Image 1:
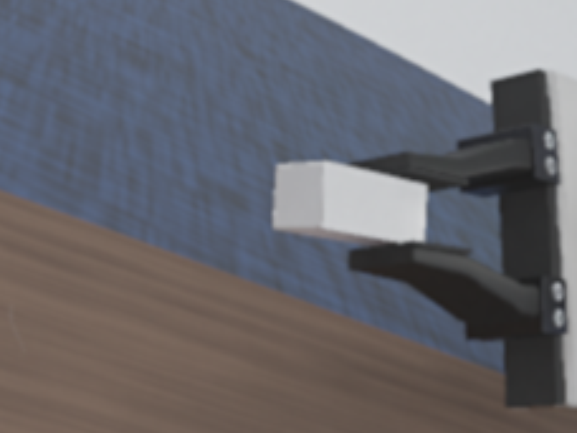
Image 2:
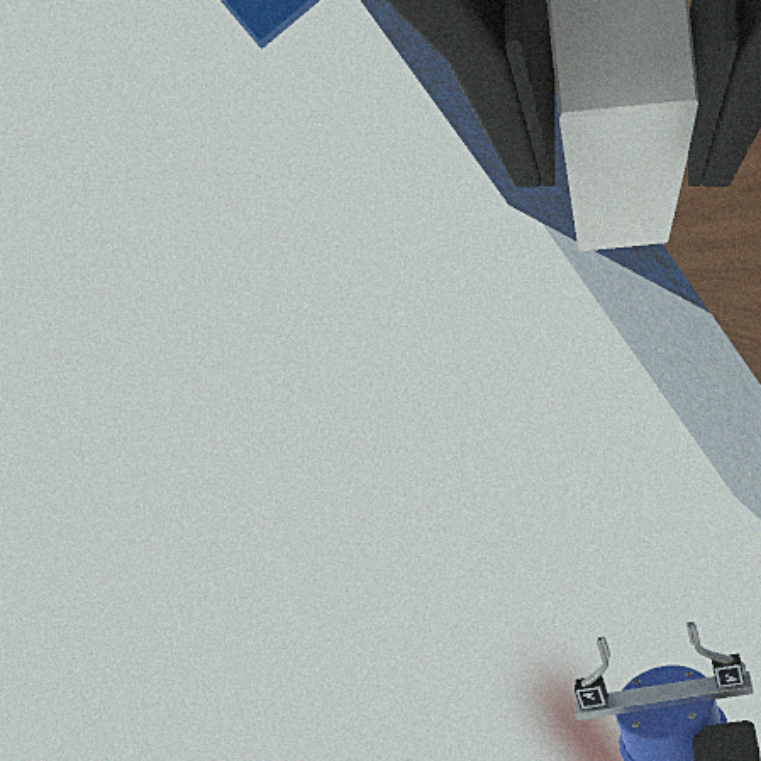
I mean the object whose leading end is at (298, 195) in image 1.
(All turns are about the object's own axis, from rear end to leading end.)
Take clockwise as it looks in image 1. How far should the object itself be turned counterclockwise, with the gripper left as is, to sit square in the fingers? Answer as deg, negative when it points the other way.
6.1
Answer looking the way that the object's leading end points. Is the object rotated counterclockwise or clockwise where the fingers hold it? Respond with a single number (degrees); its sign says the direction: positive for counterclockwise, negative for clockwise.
6.1
